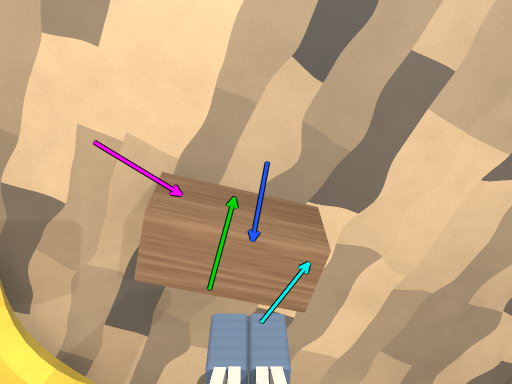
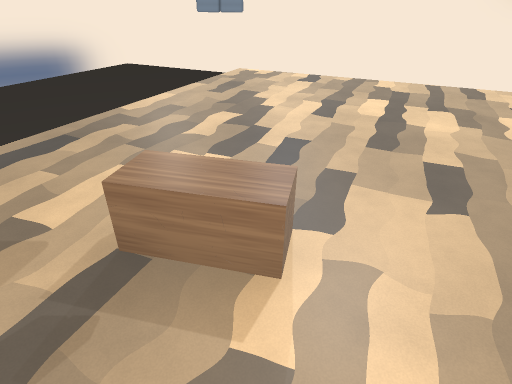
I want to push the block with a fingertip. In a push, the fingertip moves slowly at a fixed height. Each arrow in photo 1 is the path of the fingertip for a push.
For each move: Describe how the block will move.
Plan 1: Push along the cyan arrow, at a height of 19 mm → It slides, and turns counterclockwise by about 20° (seen from above).
